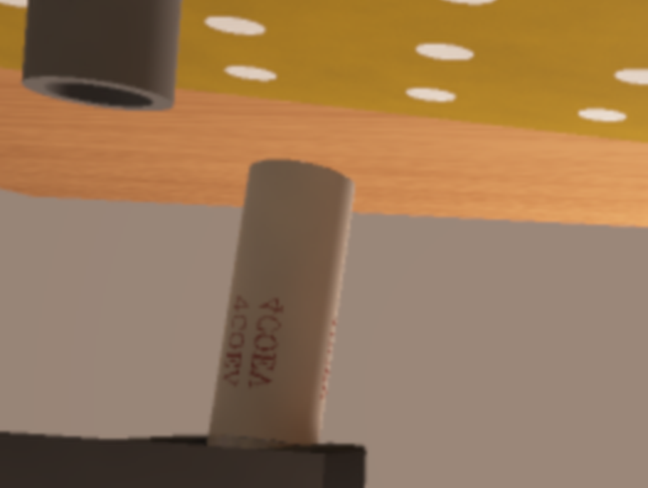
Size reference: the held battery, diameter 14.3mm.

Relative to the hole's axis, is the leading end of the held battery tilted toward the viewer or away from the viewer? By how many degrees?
7° away
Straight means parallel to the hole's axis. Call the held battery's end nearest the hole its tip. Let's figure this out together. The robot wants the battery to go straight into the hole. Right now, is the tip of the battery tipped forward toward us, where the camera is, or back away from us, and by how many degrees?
Back away from us, 7 degrees.
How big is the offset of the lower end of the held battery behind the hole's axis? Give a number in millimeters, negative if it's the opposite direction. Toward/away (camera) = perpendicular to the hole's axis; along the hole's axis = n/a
-20.5
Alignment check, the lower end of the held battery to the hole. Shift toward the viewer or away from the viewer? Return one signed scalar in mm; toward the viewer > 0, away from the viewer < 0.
-20.5
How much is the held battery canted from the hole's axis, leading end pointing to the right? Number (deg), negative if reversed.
4
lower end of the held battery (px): (303, 174)
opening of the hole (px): (99, 95)
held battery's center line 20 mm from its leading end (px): (281, 318)
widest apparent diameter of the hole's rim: 111 px
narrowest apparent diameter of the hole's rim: 19 px
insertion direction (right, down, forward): [0.08, -1.00, -0.02]
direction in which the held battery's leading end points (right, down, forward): [0.11, -0.99, 0.13]
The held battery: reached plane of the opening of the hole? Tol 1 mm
no
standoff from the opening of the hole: 10.8 mm
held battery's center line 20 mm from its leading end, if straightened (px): (291, 321)
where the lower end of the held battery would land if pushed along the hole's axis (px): (309, 95)
